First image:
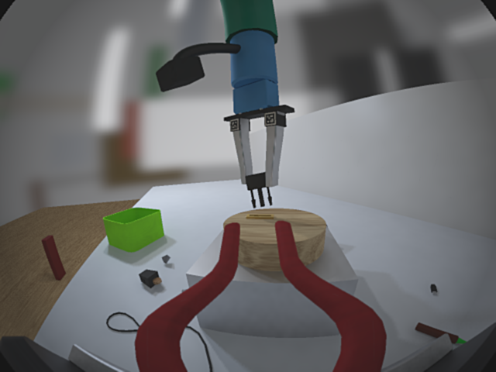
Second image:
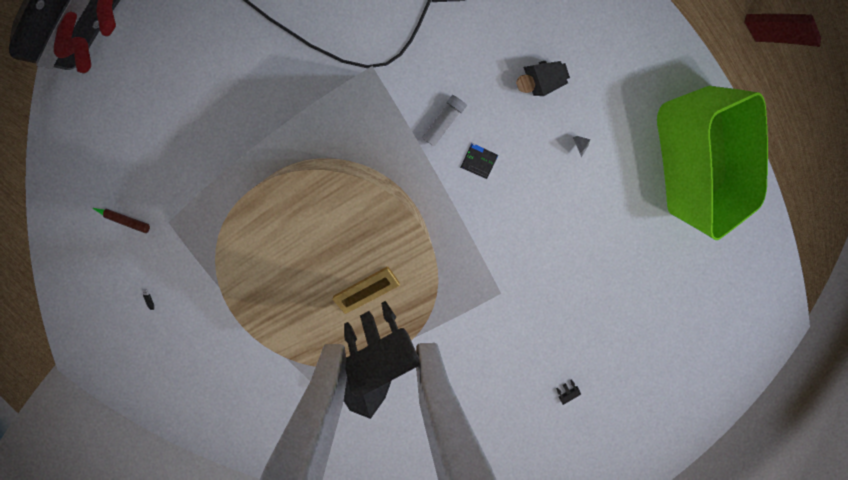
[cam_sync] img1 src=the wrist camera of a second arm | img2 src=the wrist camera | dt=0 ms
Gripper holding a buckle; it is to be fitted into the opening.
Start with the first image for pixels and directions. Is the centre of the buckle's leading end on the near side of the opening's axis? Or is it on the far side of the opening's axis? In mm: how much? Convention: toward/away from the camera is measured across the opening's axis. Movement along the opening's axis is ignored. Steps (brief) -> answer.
The first image: tip at (262, 206), opening at (260, 215)
The second image: tip at (366, 315), opening at (365, 292)
Let g be the gap along the axis, d the offset away from the first image's camera, and s the offset to the right in the first image
s ≈ 3.8 mm
In the first image it looks 11.5 mm out along the axis: 0.95 g + 0.3 d = 11.5
In the second image it looks 1.5 mm across the axis (right is positive): 0.7 d - 0.71 s = 1.5
Solving: g = 10.2 mm, d = 6.0 mm
Answer: 6.0 mm to the far side
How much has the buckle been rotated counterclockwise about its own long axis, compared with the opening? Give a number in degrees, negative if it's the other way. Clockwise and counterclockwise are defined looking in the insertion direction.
-4
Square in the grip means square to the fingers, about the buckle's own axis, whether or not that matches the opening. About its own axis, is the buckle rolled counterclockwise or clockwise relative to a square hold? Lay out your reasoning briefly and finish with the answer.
Across its tip, its midline runs from (253, 208) to (272, 205)
Square in the fingers, that would run from (255, 207) to (270, 205)
So it's rolled about 26° counterclockwise
Answer: counterclockwise
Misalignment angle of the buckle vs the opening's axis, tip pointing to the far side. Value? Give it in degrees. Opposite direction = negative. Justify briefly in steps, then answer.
If it were straight, the buckle would be seen about 75° from end-on
It's seen about 84° from end-on
Its back end leans 84 - 75 = 9° to the far side, so its tip points to the near side
Answer: -9
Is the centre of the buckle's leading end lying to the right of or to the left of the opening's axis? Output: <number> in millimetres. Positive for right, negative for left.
3.8
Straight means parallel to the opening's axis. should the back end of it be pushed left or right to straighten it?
right
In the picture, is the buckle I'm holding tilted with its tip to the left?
No
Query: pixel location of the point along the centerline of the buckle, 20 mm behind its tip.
(260, 191)
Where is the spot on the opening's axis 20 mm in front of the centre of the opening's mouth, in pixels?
(259, 200)
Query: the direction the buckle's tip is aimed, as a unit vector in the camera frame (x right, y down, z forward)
[0.19, 0.98, -0.01]
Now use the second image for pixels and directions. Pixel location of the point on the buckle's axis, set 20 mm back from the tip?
(373, 340)
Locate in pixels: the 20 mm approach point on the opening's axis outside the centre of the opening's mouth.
(363, 315)
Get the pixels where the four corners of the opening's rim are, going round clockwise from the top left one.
(340, 301), (385, 276), (391, 284), (346, 307)
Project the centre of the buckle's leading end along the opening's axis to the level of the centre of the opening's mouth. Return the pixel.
(367, 303)
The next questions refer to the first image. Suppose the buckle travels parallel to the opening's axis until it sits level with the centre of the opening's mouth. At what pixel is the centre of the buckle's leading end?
(263, 214)
